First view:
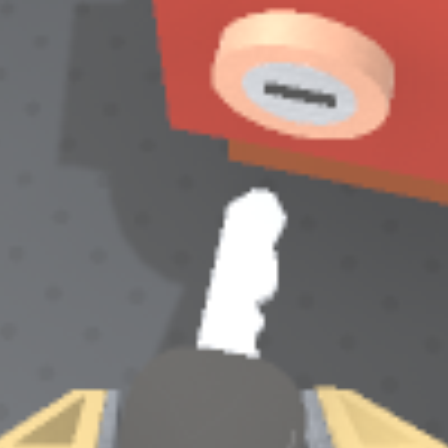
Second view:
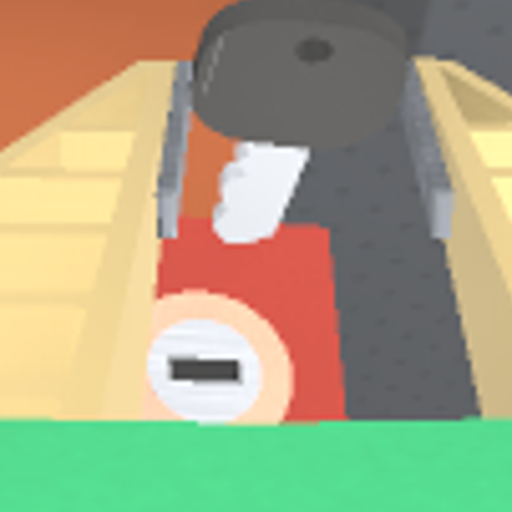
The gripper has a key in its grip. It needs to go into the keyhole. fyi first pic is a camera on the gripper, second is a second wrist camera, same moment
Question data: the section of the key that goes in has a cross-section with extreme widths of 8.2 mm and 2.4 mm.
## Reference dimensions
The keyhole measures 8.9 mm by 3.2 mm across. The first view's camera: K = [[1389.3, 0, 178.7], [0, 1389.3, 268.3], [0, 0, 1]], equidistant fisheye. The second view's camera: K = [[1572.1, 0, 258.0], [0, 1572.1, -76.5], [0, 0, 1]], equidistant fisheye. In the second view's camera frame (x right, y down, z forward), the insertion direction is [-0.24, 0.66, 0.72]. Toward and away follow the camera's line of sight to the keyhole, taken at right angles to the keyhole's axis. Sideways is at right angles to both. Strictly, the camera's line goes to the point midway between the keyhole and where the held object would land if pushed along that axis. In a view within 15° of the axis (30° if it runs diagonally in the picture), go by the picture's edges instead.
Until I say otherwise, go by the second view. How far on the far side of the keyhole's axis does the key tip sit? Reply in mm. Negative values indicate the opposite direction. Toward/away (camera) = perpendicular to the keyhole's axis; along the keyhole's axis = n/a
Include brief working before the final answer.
The second view: tip at (235, 234), keyhole at (204, 370)
The first view: tip at (263, 194), keyhole at (299, 94)
Let g be the gap along the axis, d the offset away from the second view's camera, and s the offset to the right in the second view
s ≈ -3.8 mm
In the second view it looks 16.7 mm out along the axis: 0.48 g + 0.88 d + 0.02 s = 16.7
In the first view it looks 13.7 mm out along the axis: 0.88 g + 0.46 d - 0.16 s = 13.7
Solving: g = 6.9 mm, d = 15.3 mm
Final answer: 15.3
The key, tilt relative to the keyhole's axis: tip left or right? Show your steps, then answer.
Tip at (235, 234)
30 mm back along its center line: (291, 93)
If it were straight, that would be at (300, 95)
The difference has a component of 8.7 px left
At about 9.27 px/mm, that's 8.7 / 9.27 = 0.9 mm
Its back end leans asin(0.9 / 30) = 2° that way, so its tip points right
Final answer: right
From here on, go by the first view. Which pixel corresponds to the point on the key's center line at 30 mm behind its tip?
(216, 414)
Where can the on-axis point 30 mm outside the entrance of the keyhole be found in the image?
(243, 321)
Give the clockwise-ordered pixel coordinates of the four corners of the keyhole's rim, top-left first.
(263, 81), (336, 95), (334, 107), (263, 93)
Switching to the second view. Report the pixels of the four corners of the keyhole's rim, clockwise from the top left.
(168, 356), (240, 361), (241, 384), (169, 380)
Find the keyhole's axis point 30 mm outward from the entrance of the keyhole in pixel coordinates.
(266, 249)
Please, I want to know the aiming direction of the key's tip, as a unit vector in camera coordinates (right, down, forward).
[-0.21, 0.66, 0.72]
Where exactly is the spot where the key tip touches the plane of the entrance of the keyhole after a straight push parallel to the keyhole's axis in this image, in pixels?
(223, 262)
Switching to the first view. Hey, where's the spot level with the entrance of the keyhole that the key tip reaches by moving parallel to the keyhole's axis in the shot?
(274, 147)
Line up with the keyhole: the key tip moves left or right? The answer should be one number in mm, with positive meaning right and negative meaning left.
1.4
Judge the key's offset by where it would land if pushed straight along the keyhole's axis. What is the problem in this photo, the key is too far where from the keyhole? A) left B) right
A
